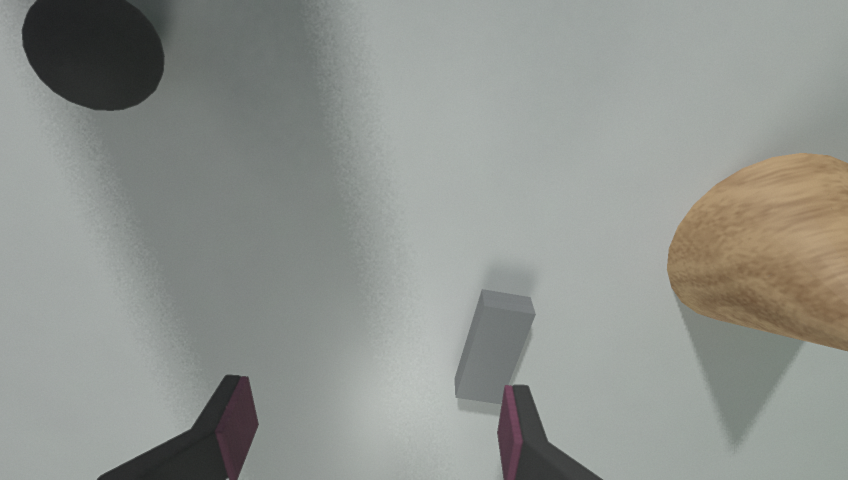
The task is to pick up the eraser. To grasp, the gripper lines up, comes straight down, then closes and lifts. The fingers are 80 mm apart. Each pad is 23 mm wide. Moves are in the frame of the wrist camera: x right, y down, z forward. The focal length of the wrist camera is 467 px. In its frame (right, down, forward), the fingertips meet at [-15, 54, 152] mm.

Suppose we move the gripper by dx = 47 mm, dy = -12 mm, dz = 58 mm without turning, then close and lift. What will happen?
It's held firmly, and lifts cleanly.
